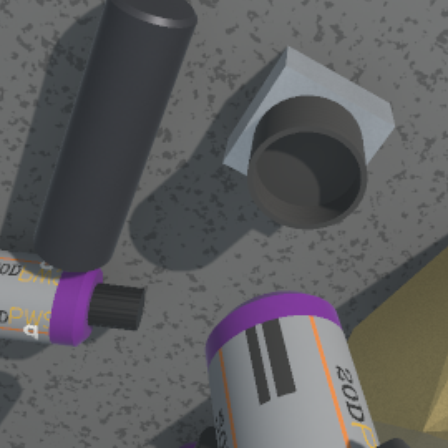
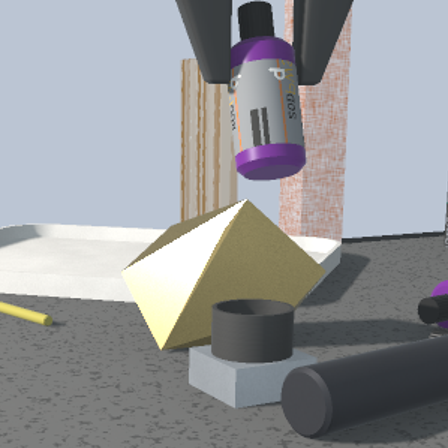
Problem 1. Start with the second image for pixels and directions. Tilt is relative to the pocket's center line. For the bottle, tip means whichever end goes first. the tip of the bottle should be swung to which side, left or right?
left
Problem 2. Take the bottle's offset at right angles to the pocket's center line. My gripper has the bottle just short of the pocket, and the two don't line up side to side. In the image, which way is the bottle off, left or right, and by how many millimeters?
Right, 5 mm
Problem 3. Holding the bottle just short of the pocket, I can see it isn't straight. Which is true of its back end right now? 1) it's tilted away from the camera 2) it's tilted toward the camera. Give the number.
1
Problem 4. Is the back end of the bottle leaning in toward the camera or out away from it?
away
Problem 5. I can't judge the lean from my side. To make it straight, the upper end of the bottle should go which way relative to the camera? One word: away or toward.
toward
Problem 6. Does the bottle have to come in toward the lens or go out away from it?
out
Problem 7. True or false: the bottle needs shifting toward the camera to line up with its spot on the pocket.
False
